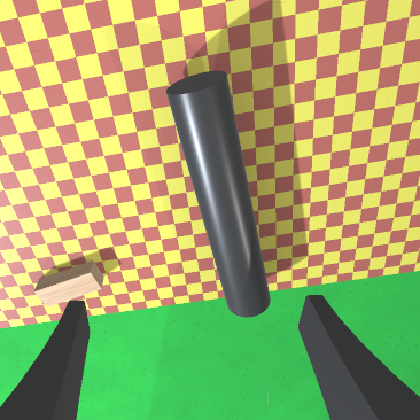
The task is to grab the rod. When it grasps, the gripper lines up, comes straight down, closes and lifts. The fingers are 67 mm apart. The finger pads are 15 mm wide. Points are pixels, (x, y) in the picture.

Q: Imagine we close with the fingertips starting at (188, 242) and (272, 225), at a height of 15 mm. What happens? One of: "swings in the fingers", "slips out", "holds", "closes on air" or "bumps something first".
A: holds
